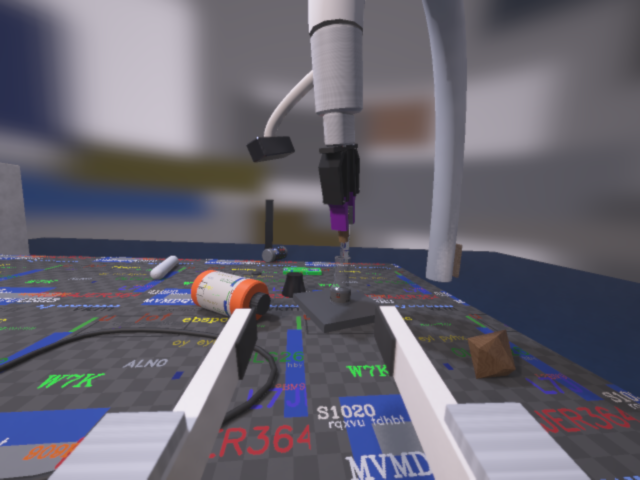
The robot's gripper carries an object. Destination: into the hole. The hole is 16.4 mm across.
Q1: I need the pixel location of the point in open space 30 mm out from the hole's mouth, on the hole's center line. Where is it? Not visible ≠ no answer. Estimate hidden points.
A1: (344, 236)

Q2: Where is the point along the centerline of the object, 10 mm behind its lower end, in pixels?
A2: (343, 234)

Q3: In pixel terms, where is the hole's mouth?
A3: (342, 257)

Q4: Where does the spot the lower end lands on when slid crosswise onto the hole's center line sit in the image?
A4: (343, 240)

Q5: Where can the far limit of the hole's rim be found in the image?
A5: (342, 256)

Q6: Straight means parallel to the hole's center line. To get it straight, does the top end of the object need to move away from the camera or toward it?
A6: Away

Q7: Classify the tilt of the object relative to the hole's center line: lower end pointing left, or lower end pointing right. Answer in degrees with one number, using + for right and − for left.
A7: +5

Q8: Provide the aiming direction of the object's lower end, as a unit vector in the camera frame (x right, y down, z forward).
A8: [0.07, 0.92, 0.38]

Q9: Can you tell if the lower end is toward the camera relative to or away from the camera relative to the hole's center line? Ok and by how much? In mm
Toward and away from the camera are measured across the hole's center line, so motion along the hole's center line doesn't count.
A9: Can't tell exactly from this view: probably between 13.0 mm toward and 18.0 mm away. I'd look again from closer, or from another side.

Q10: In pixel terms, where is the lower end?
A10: (343, 240)

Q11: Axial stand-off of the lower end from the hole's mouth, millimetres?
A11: 24.0 mm

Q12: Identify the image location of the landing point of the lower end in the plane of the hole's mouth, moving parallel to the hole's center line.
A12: (342, 257)
